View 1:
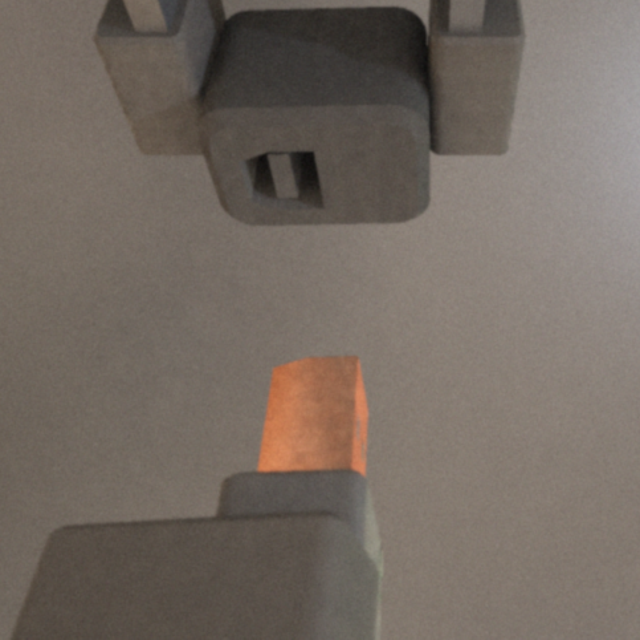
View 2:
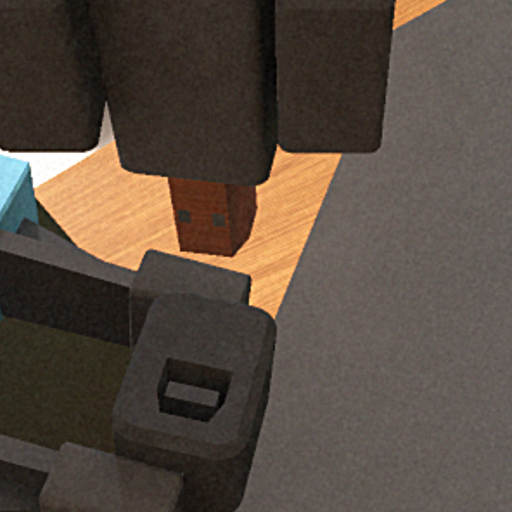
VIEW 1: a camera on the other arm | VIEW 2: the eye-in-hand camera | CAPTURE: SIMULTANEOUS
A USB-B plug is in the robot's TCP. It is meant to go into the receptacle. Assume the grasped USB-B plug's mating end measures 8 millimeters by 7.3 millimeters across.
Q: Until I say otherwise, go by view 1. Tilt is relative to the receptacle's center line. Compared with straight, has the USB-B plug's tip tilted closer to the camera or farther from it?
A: Farther from the camera.
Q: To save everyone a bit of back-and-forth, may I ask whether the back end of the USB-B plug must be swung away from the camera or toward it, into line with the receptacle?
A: Away
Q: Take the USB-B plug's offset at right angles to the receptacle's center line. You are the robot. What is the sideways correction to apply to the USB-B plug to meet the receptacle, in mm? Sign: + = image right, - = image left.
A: -6 mm
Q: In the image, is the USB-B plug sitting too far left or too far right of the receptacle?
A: Right
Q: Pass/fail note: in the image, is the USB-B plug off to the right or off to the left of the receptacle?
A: Off to the right
